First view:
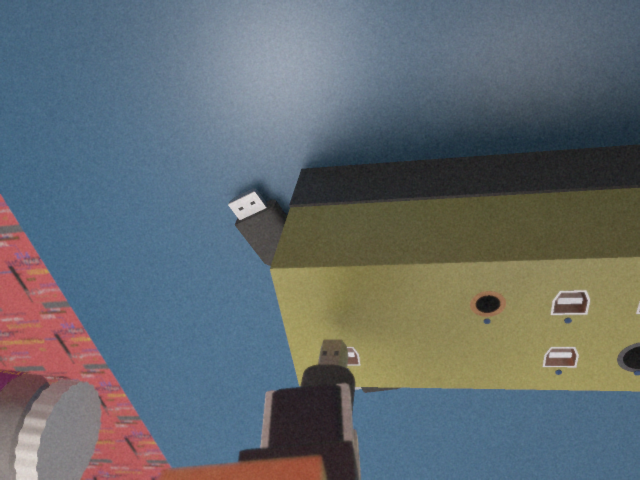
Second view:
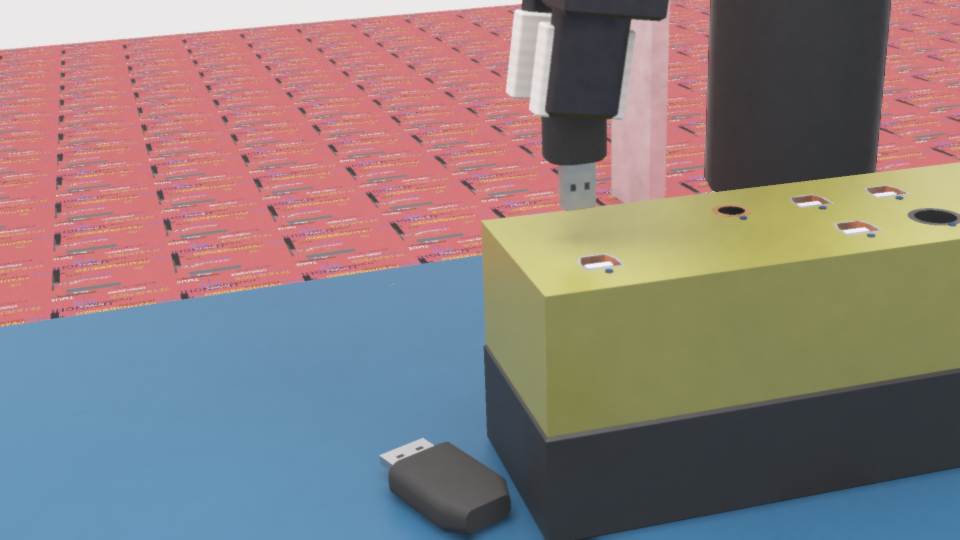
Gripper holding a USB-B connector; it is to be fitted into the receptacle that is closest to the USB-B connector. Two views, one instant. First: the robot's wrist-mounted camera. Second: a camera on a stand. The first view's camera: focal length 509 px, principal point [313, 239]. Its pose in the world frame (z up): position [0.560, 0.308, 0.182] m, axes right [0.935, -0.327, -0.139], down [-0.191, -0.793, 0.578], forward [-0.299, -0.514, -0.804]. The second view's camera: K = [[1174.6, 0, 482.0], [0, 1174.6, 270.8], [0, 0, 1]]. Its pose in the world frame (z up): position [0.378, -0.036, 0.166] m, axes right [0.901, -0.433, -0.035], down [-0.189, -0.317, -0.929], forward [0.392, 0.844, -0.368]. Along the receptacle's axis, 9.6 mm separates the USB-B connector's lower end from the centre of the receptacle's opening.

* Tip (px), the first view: [334, 347]
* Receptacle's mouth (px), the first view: [344, 356]
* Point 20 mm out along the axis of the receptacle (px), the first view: [338, 406]
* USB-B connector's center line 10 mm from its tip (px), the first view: [330, 373]
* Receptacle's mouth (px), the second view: [598, 261]
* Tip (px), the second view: [575, 204]
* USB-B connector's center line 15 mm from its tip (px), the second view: [574, 145]
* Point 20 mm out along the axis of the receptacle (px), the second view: [598, 180]
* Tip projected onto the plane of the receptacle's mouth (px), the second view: [575, 241]
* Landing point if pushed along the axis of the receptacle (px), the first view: [337, 325]
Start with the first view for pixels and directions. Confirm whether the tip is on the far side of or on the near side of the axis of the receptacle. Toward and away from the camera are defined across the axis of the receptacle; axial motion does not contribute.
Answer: Near side
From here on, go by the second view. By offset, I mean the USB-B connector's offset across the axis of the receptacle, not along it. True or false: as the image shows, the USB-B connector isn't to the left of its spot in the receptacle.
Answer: False
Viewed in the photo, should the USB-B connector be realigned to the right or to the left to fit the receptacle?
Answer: Right
